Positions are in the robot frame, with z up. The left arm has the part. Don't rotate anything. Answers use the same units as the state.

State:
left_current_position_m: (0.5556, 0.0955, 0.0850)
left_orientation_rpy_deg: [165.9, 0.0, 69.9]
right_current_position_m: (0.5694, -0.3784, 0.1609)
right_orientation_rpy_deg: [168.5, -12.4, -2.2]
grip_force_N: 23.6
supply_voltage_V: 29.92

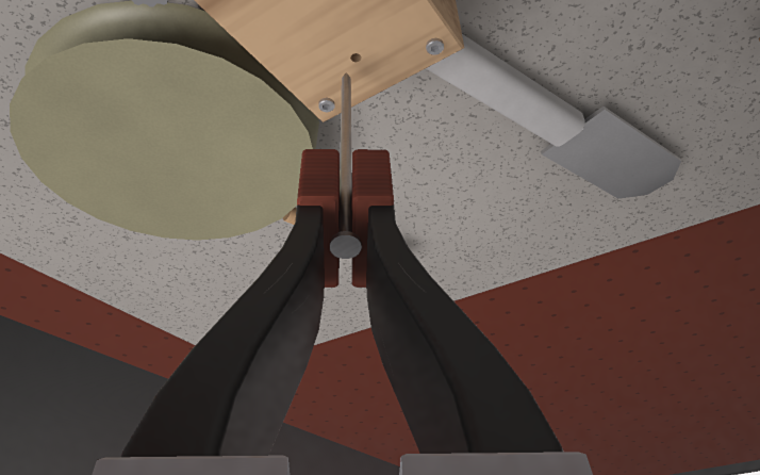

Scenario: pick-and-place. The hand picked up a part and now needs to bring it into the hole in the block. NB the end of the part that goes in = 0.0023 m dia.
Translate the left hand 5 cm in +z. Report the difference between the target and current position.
(0.0000, 0.0000, 0.0500)
